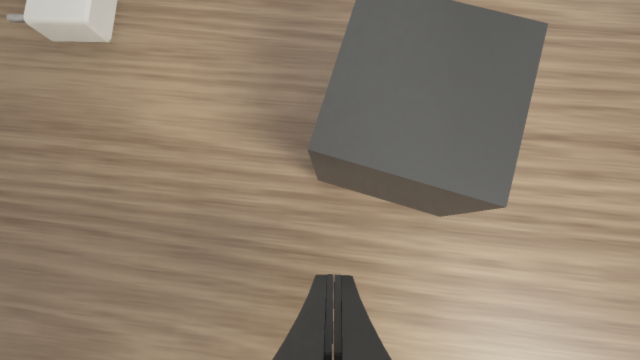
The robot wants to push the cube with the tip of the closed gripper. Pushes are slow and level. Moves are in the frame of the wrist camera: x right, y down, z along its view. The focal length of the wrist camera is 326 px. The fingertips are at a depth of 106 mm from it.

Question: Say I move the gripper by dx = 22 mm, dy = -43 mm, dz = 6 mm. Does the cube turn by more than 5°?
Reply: No.
